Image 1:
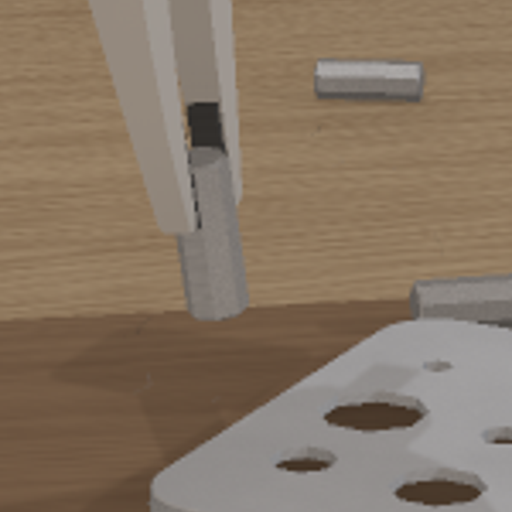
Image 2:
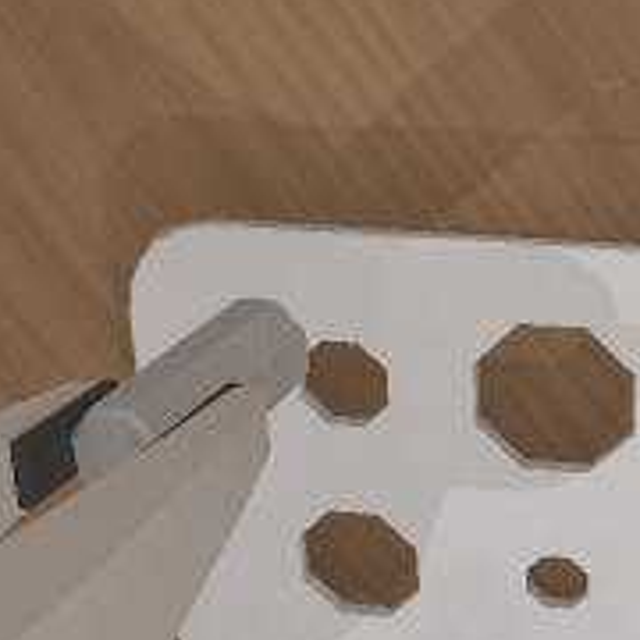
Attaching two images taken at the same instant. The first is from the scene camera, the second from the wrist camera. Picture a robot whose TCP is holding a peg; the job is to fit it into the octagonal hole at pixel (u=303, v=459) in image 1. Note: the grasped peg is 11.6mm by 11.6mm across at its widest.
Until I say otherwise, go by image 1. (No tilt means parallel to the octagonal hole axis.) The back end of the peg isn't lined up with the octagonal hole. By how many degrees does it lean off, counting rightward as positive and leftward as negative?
-6°

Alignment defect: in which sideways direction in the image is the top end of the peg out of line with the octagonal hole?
Left

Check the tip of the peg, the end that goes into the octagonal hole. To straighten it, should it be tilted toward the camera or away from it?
Toward the camera

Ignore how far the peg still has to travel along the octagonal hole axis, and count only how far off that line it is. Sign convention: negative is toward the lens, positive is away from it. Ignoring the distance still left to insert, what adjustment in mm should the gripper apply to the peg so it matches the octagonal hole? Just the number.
-10

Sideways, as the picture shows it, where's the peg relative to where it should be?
Too far left

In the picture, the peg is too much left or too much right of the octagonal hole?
Too much left

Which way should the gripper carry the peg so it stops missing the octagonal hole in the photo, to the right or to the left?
It should carry it to the right.
